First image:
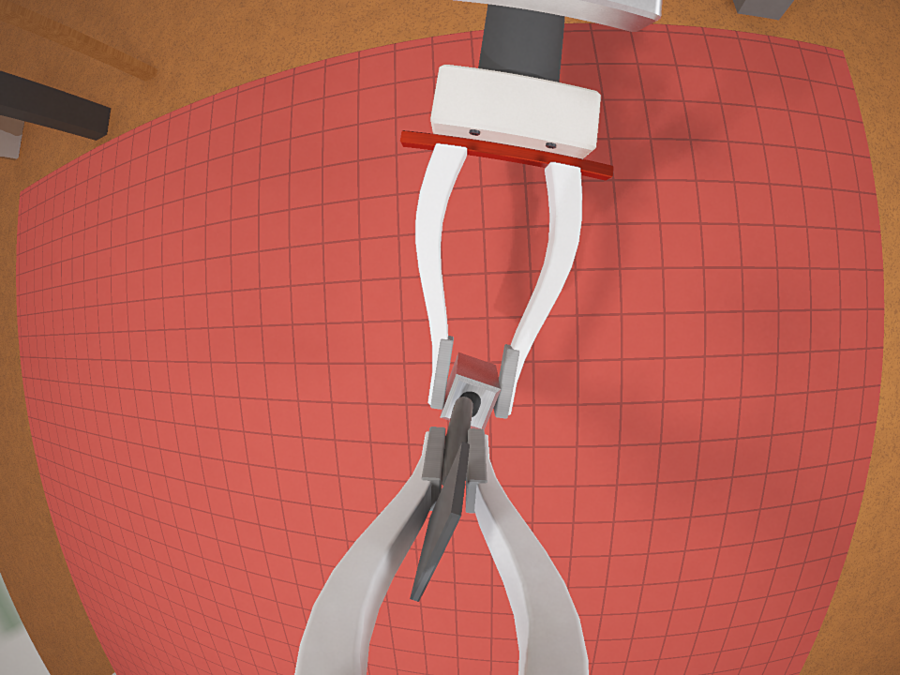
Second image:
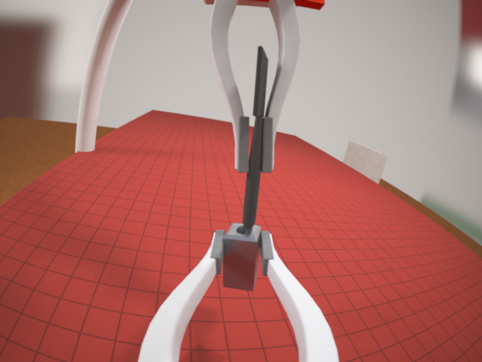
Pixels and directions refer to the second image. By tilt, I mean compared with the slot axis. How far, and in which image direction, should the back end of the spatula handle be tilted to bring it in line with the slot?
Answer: 3° to the left

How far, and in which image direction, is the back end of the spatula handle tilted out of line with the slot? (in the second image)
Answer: 3° to the right

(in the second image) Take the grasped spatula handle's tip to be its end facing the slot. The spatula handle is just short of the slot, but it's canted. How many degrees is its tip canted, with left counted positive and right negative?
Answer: +3°

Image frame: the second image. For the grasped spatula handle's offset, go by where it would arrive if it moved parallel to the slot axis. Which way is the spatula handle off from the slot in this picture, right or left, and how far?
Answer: Right, 2.6 mm

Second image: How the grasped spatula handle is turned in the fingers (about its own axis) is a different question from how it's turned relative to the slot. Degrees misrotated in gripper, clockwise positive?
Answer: +18°

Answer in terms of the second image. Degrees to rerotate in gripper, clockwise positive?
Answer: -18°

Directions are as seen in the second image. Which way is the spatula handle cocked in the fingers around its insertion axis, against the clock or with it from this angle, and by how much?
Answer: With the clock, 18°
